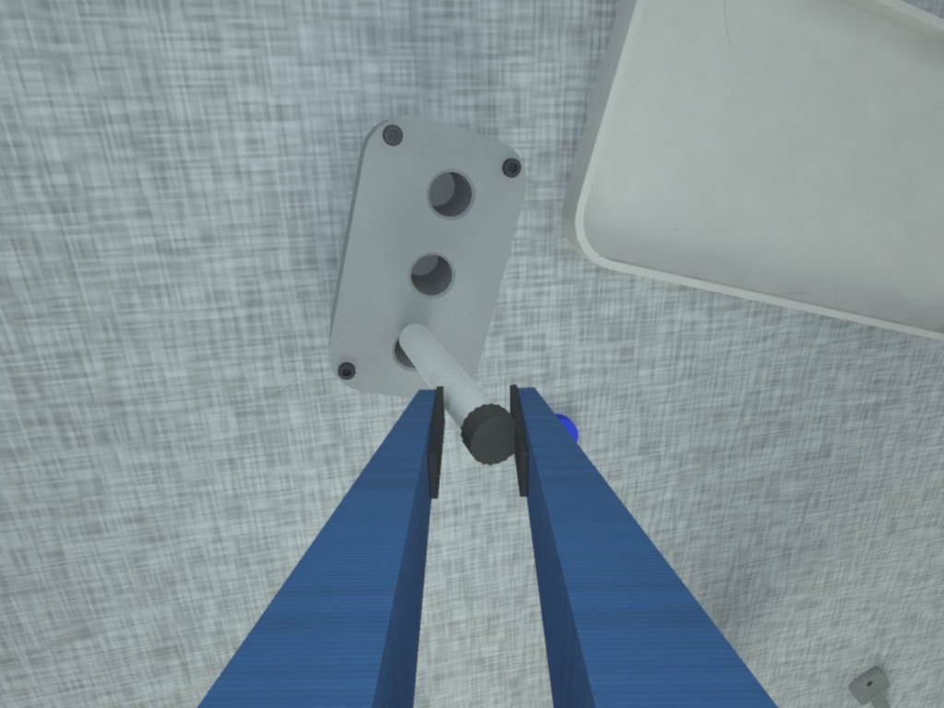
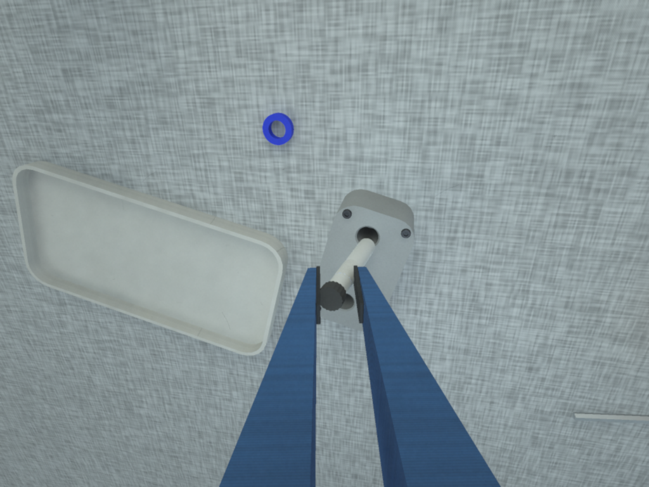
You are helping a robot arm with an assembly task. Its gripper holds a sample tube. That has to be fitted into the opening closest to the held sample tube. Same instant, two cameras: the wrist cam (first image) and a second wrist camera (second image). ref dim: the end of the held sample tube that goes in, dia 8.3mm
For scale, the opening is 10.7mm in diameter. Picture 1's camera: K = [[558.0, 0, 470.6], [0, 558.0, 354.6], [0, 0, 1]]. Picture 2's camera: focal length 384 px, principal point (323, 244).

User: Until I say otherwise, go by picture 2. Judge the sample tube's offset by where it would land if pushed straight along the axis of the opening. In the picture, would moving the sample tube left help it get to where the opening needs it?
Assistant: Yes
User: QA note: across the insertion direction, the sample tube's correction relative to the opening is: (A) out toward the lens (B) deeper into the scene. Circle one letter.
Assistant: A
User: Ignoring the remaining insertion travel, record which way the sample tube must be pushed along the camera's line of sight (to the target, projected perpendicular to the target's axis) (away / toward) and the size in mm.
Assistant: Toward, 4.0 mm
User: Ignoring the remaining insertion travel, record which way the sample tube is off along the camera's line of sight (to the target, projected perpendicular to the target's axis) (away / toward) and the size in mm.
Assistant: Away, 4.0 mm
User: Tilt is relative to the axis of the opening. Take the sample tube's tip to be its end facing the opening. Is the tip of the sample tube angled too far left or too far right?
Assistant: Too far right
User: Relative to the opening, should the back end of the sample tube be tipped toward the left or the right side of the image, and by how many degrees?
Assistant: Toward the right side, 10 degrees
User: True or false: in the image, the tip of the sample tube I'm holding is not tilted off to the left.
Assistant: True
